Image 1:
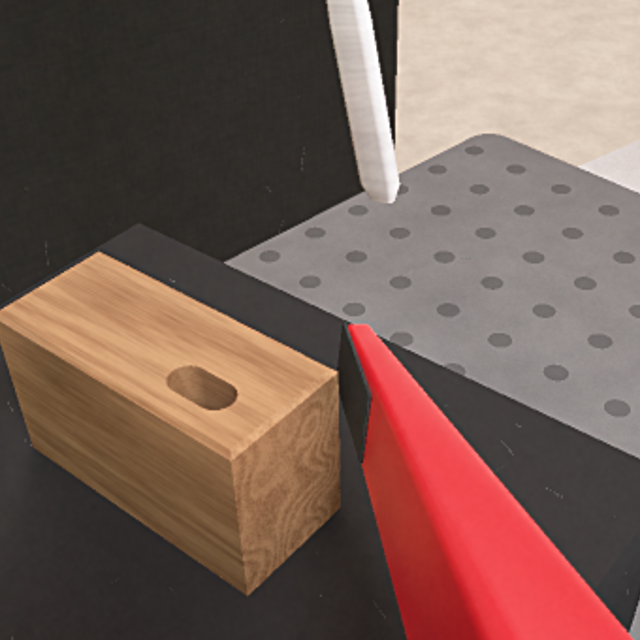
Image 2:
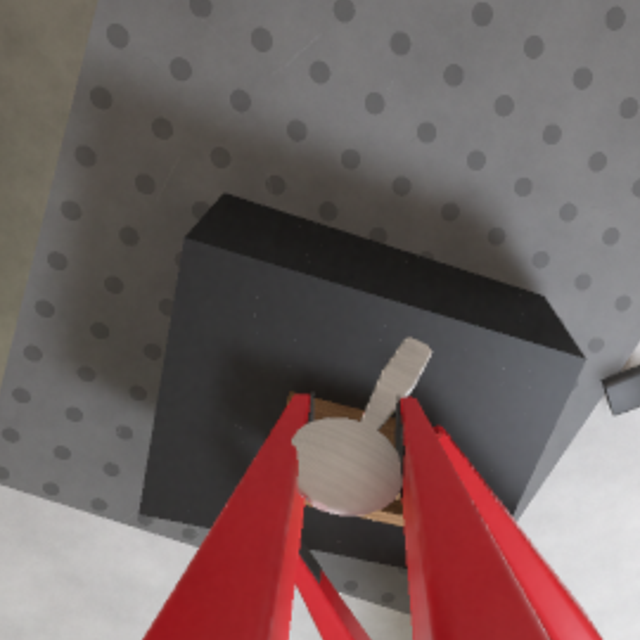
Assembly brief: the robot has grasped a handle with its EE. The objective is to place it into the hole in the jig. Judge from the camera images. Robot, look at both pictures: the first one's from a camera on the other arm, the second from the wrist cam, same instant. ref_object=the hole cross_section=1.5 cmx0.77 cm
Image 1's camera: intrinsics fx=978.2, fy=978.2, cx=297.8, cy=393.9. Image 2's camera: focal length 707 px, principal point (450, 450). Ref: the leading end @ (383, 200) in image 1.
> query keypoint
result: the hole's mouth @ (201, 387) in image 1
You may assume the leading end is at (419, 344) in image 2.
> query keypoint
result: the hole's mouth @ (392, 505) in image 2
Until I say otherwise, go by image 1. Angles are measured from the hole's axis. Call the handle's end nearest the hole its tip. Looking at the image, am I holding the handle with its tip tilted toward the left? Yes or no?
No
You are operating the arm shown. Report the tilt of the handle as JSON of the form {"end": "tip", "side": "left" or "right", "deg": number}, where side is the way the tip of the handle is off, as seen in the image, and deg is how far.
{"end": "tip", "side": "right", "deg": 9.9}
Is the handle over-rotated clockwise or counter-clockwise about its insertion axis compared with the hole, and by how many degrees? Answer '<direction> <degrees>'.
clockwise 6.9
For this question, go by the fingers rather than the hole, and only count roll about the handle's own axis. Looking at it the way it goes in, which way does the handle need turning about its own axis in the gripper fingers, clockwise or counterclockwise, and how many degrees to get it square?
22.1° counterclockwise
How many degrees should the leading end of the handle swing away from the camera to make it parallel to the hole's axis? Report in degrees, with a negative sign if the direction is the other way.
10.9
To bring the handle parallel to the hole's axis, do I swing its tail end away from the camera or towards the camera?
towards
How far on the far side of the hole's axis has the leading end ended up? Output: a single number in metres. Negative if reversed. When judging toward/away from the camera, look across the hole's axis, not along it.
0.0599
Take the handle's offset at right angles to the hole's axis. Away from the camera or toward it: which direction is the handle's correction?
Toward the camera.
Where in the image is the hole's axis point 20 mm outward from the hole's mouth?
(188, 297)
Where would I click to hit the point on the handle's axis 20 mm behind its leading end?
(367, 113)
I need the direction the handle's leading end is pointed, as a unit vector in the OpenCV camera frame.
[0.22, 0.84, 0.50]
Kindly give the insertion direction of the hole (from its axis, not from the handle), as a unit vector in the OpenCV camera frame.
[0.04, 0.74, 0.67]
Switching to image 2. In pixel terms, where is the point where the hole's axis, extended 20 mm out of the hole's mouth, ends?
(394, 535)
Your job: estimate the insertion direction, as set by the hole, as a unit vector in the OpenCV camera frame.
[-0.10, -0.51, 0.86]
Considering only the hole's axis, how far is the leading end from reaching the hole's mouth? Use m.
0.0010 m
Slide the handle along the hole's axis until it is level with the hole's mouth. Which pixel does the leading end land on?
(419, 343)
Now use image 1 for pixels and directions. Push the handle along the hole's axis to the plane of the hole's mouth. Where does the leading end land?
(383, 204)
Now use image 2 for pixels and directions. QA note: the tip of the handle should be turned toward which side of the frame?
Left
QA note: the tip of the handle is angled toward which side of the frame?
Right
